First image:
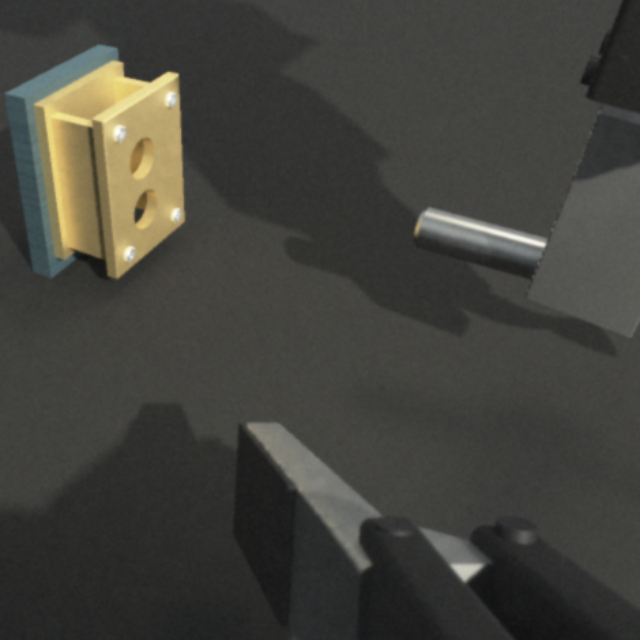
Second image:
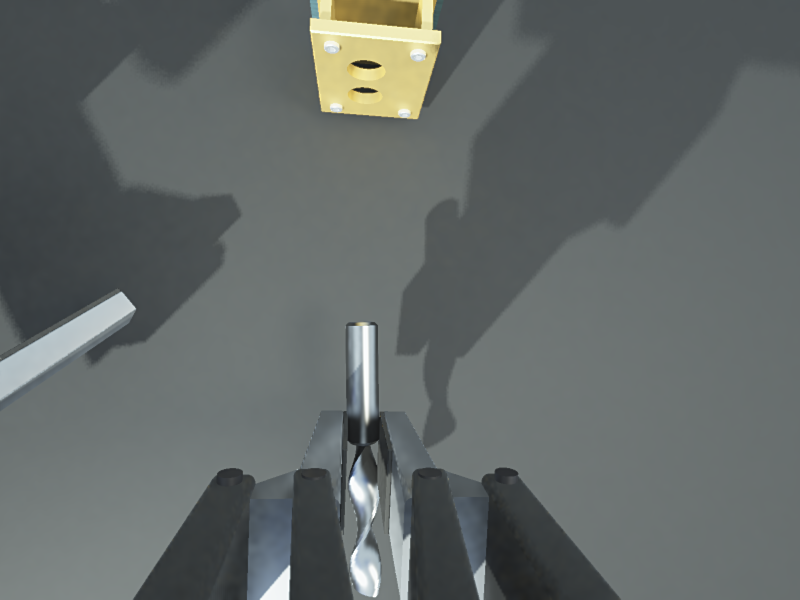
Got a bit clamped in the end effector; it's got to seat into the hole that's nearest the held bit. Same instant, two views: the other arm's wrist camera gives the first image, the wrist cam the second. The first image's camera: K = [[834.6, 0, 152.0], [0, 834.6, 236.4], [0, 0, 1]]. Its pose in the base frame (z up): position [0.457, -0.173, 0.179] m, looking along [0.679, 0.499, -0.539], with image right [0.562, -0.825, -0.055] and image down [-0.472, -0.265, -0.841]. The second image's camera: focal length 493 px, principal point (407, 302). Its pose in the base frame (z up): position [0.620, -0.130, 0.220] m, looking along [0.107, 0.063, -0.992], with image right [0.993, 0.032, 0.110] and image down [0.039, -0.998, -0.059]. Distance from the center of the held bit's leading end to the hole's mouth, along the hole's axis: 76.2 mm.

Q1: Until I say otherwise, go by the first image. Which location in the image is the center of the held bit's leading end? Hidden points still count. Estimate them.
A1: (419, 226)
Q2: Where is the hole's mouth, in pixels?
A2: (142, 158)
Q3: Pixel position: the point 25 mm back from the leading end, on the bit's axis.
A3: (534, 258)
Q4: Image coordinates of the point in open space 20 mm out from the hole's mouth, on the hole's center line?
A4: (205, 175)
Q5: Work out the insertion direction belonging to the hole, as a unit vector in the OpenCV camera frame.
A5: [-0.83, -0.27, 0.50]
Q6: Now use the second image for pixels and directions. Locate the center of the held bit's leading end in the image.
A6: (361, 322)
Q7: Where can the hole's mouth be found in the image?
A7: (366, 70)
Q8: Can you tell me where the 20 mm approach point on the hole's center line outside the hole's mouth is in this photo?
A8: (363, 135)
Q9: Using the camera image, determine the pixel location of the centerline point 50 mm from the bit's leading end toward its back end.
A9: (364, 493)
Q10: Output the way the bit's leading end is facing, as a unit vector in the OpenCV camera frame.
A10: [-0.02, -1.00, 0.01]
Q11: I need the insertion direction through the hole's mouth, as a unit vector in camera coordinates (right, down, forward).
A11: [0.03, -1.00, 0.06]
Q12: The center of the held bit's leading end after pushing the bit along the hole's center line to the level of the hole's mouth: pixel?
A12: (371, 70)
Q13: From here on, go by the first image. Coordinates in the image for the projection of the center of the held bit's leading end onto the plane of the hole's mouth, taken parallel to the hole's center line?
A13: (145, 154)
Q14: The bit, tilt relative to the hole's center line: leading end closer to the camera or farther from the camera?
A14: closer
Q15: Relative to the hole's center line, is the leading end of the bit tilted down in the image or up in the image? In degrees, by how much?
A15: up, 1°
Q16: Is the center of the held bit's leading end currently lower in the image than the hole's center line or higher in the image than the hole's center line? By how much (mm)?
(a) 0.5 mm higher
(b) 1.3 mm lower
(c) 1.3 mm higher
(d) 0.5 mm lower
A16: c
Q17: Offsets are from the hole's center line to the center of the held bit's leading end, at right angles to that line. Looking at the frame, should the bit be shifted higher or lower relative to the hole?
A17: Lower
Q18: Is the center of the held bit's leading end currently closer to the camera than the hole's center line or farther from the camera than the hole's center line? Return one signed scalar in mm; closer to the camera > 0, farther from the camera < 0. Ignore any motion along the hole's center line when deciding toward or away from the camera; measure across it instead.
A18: -0.9
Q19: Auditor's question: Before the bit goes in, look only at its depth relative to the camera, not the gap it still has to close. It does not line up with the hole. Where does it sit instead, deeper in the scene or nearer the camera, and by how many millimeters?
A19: Deeper in the scene, 0.9 mm
